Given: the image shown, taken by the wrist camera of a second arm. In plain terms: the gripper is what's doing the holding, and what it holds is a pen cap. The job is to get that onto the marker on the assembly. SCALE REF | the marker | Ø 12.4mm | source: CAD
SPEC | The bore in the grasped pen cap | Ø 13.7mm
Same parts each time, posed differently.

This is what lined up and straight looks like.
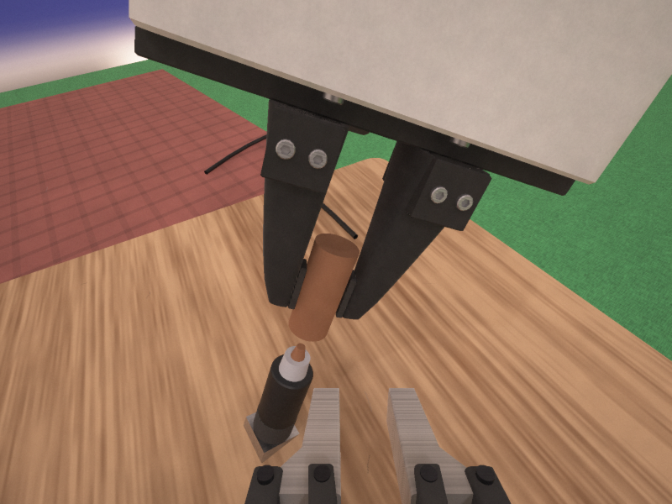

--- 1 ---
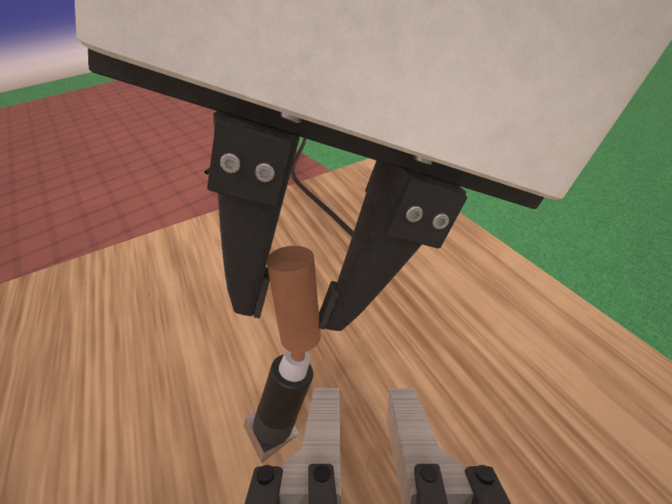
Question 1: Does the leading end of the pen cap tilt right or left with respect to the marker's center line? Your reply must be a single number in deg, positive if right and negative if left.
19
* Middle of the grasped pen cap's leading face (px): (300,337)
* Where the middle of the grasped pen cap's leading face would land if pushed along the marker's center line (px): (297,347)
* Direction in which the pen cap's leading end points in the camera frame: [0.03, 0.85, 0.53]

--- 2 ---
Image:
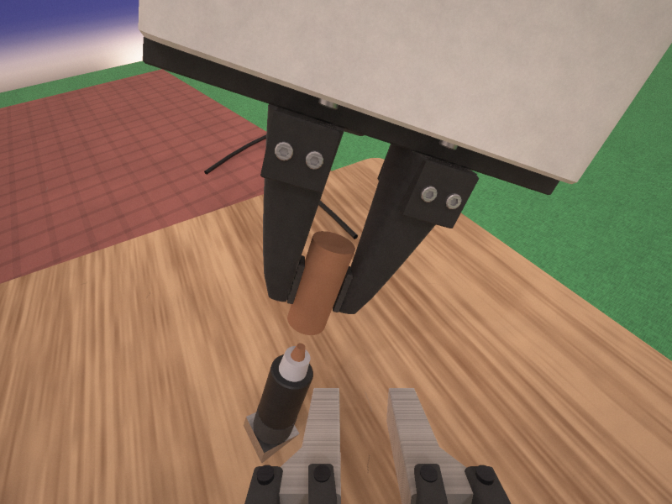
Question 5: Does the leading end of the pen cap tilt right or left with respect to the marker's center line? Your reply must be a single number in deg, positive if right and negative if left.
0
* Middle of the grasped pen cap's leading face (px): (306,321)
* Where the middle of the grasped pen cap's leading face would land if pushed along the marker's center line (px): (300,337)
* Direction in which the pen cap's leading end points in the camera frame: [-0.30, 0.84, 0.44]

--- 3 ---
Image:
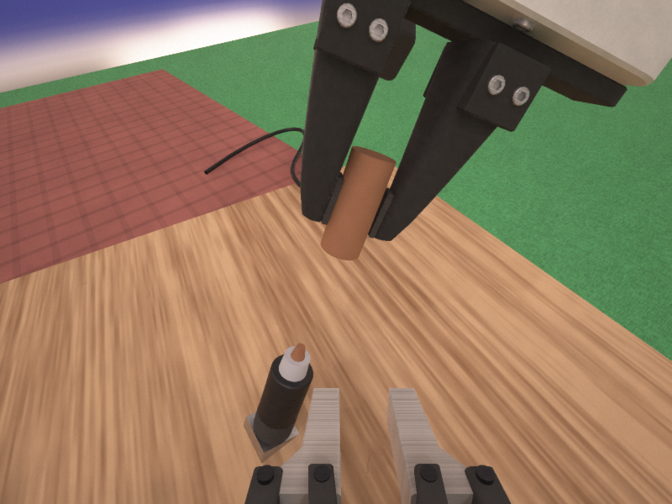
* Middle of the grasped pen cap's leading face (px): (339,249)
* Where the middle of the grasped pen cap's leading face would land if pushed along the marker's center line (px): (311,327)
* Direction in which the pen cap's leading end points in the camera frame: [-0.30, 0.85, 0.44]

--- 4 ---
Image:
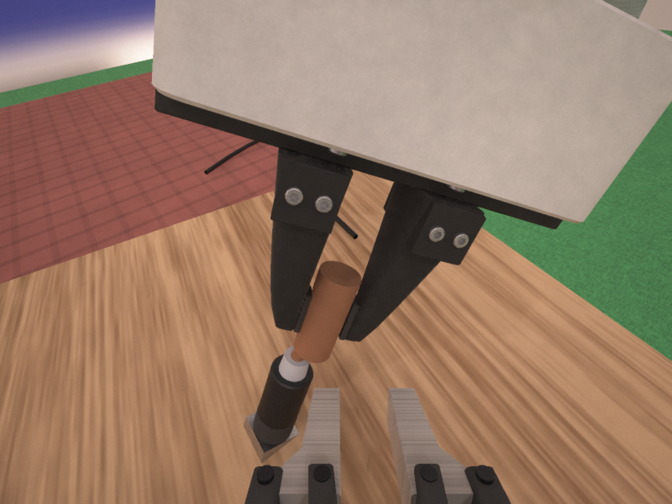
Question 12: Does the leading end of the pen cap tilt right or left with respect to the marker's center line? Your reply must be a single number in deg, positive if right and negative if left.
0
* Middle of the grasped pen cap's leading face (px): (312,348)
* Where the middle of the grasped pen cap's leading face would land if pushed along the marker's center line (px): (312,348)
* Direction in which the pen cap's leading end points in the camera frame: [-0.30, 0.84, 0.44]

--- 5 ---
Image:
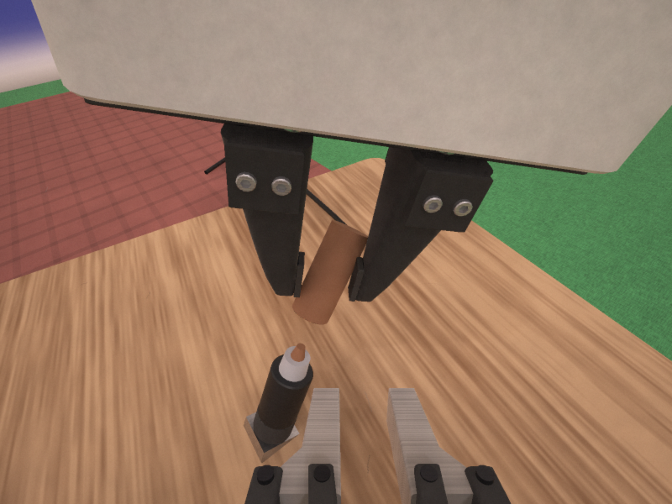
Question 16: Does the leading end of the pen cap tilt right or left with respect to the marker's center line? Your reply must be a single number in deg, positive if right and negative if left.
-6
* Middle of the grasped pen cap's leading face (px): (310,313)
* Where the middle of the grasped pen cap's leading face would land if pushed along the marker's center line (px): (301,338)
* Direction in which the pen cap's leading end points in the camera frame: [-0.42, 0.89, 0.17]

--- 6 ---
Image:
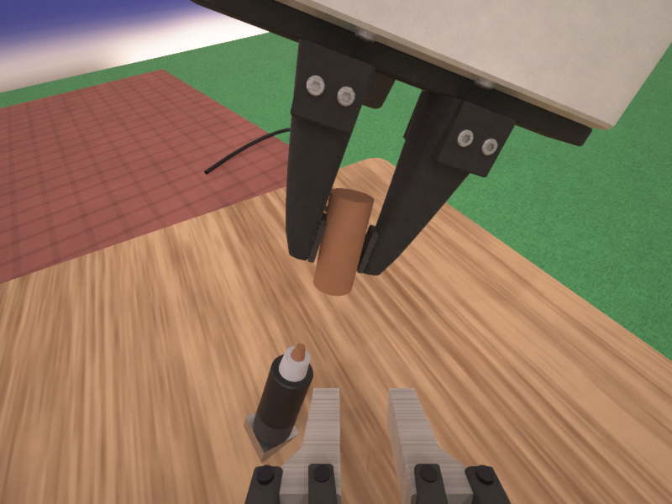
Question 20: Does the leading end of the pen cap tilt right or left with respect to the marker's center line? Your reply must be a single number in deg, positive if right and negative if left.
7
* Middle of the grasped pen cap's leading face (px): (332,285)
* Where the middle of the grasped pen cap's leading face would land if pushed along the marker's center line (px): (315,331)
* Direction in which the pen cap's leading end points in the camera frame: [-0.19, 0.89, 0.42]

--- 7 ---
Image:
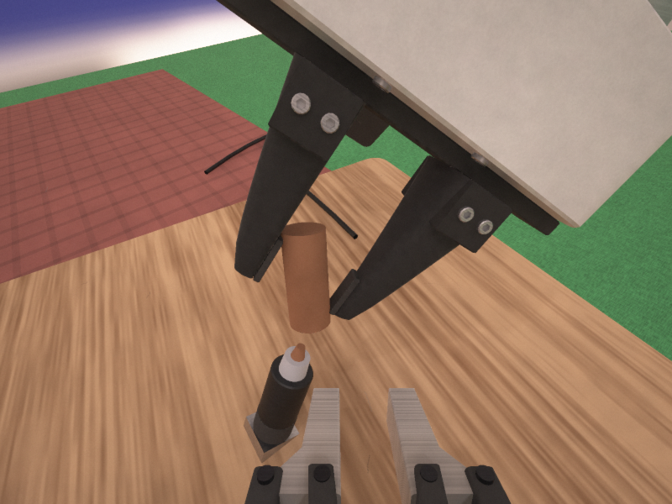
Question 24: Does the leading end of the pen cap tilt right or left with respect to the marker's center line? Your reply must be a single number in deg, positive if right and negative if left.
21
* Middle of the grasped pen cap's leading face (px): (310,321)
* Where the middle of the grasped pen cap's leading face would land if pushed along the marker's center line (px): (301,346)
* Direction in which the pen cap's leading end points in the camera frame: [0.04, 0.93, 0.37]
